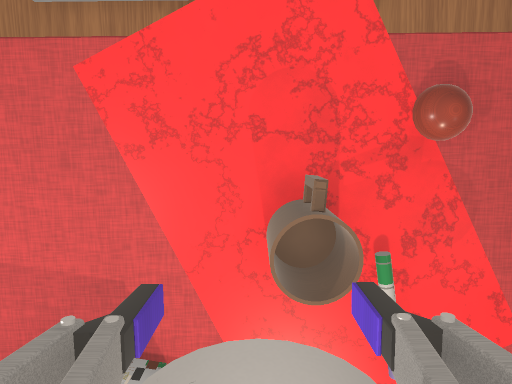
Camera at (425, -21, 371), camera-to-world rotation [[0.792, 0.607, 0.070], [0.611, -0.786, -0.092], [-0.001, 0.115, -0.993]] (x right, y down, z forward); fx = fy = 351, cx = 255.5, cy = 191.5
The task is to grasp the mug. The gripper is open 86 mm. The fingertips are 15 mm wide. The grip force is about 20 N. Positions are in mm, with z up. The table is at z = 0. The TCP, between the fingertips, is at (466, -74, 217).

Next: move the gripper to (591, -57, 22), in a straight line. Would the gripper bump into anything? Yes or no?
Yes
